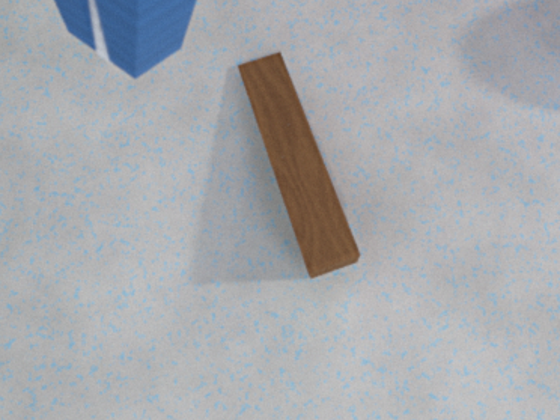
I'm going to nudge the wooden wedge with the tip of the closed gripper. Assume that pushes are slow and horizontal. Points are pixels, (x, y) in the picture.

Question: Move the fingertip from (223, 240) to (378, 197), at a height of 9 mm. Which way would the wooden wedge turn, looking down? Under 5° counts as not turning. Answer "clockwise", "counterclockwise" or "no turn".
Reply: counterclockwise
